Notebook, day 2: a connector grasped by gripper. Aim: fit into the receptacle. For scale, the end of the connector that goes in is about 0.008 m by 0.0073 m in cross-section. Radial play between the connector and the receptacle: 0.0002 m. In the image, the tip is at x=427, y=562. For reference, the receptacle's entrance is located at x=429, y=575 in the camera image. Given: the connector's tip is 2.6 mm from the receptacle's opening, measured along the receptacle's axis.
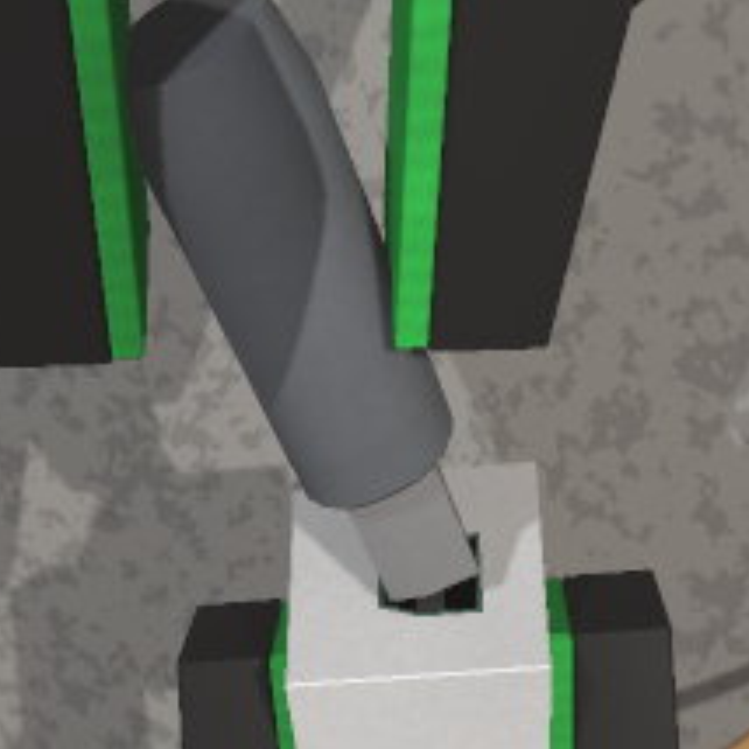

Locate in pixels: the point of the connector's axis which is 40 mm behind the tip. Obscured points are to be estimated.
x=218, y=97
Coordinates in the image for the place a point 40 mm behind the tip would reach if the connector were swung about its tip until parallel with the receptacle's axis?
x=393, y=54
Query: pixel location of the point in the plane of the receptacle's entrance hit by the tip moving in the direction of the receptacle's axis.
x=429, y=587
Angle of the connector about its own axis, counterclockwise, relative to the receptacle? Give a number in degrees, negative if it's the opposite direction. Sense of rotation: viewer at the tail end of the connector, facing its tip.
11
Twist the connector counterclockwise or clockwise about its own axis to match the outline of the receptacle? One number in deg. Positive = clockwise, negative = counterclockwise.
11
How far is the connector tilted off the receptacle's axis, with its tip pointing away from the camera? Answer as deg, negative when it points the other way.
-2
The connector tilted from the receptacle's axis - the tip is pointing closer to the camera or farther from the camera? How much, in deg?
Closer, 2°
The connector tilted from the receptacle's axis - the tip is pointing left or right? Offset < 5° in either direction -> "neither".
Right
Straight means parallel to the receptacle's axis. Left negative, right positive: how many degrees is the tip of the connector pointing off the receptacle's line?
16°
